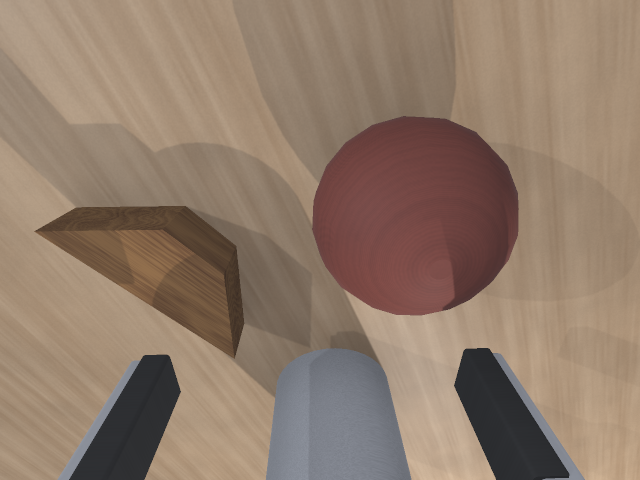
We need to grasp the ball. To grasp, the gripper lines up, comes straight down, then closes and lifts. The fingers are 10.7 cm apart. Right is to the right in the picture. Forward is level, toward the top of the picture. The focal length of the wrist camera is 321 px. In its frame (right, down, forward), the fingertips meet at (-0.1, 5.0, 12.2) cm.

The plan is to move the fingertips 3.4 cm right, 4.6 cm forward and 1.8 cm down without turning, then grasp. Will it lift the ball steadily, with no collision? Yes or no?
Yes

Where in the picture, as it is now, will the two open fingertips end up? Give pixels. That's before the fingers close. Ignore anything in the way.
(261, 242) and (554, 238)
